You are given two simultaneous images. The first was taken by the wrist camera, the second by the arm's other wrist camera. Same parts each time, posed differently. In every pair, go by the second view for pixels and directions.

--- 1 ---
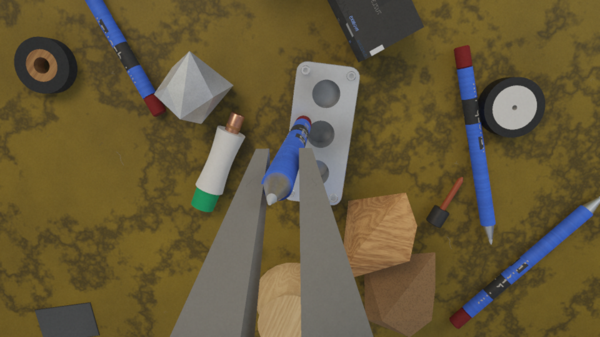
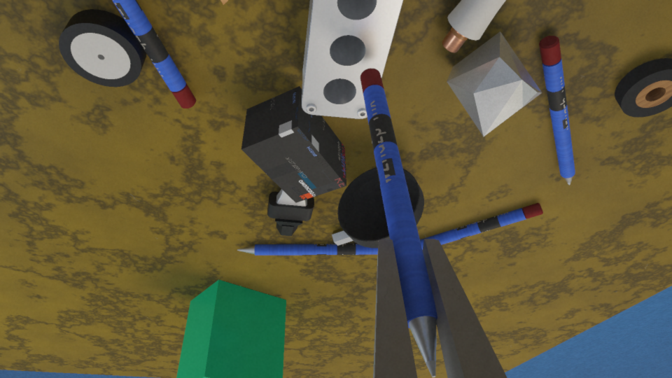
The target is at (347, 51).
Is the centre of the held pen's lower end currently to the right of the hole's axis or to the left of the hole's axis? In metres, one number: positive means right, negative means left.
0.0097
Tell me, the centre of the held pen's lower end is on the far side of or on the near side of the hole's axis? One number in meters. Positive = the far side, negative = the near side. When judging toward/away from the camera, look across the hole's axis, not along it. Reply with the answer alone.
0.0090
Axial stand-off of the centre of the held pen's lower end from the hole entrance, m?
0.0088 m

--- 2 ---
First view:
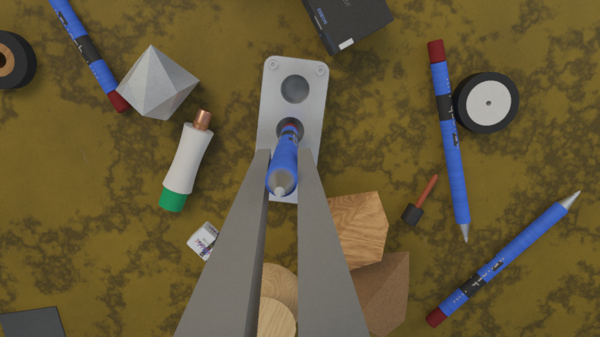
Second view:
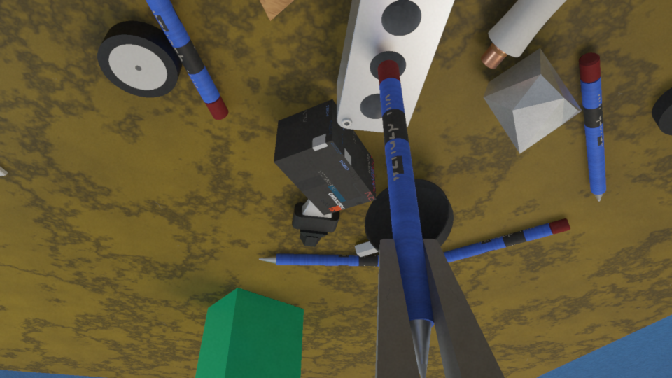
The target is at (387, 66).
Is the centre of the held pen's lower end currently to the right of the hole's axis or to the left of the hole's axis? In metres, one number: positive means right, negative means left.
0.0000
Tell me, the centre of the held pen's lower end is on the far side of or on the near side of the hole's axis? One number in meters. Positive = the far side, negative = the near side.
0.0000
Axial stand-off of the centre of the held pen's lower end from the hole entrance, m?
0.0007 m
